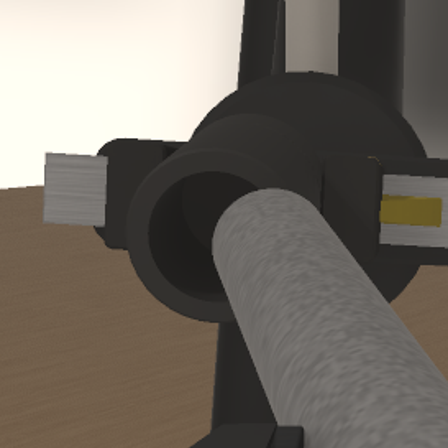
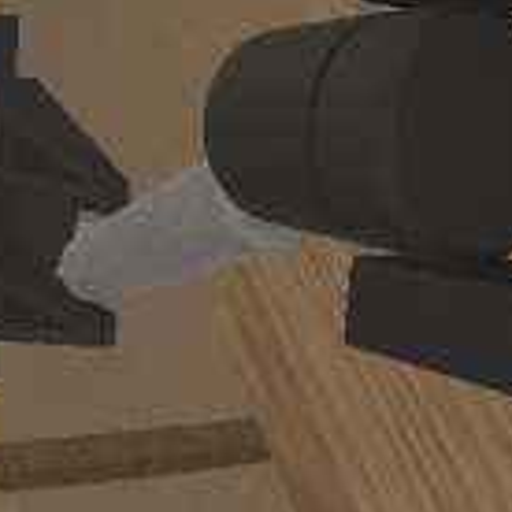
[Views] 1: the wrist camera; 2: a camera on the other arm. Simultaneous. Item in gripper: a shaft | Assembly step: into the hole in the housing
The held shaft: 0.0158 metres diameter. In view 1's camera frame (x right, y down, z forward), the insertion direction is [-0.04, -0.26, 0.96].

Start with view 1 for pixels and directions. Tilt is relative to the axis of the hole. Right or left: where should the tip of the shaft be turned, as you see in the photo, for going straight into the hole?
right
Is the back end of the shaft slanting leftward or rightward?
It slants rightward.
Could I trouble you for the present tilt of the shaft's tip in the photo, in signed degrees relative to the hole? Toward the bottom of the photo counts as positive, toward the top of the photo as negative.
-3°
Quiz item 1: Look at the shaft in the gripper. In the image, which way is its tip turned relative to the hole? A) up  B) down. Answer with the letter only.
A
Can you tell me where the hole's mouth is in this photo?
(215, 237)
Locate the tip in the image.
(269, 243)
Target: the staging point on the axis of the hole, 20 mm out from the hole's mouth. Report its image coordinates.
(190, 272)
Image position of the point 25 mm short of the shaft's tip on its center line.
(301, 299)
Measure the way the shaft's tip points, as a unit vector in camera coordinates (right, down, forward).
[-0.30, -0.31, 0.90]
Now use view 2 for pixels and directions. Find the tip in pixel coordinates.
(274, 186)
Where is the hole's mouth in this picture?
(289, 126)
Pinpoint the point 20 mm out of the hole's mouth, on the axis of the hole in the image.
(224, 124)
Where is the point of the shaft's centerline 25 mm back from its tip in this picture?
(205, 218)
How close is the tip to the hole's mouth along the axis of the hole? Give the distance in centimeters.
0.28 cm
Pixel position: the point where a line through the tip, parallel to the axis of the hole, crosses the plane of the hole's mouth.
(284, 188)
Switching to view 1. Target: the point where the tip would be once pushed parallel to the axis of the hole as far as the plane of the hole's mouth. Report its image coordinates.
(272, 238)
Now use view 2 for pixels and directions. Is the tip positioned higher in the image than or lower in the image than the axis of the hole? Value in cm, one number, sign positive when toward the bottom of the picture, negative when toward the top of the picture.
0.78
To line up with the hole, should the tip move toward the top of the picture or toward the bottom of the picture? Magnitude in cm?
up, 0.78 cm
